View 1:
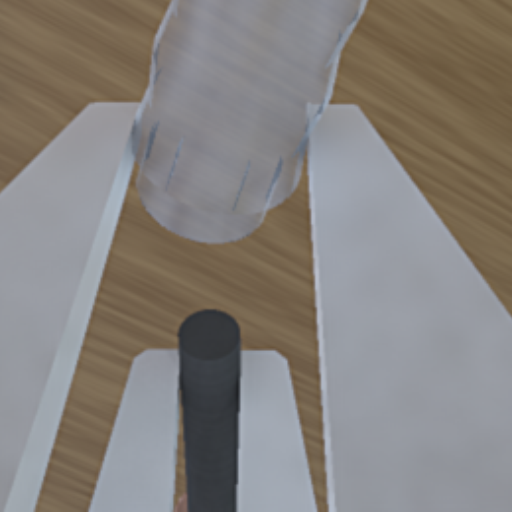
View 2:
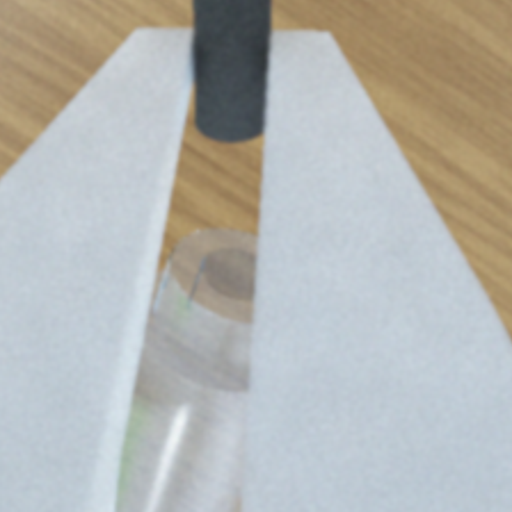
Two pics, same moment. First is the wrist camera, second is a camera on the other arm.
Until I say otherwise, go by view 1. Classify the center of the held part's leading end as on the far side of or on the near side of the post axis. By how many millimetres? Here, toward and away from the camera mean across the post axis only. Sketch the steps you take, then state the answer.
View 1: leading end at (201, 193), post at (209, 334)
View 2: leading end at (238, 273), post at (232, 121)
Let g be the gap along the axis, d the offset away from view 1's camera, and s the offset to the right in view 1
s ≈ -0.3 mm
In view 1 it looks 17.9 mm out along the axis: 0.64 g + 0.77 d = 17.9
In view 2 it looks 19.0 mm out along the axis: 0.84 g - 0.55 d - 0.07 s = 19.0
Solving: g = 24.5 mm, d = 2.9 mm
Answer: 2.9 mm to the far side

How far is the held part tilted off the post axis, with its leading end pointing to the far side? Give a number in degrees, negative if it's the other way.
1
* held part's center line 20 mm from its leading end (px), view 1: (238, 80)
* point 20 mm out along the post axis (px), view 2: (233, 258)
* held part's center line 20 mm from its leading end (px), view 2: (199, 391)
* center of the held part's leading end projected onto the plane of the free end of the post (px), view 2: (237, 108)
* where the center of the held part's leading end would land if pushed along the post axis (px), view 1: (206, 318)

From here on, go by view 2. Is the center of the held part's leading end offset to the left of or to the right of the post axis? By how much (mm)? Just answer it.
0.6 mm right

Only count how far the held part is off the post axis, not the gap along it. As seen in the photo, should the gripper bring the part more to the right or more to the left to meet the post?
It should bring it more to the left.
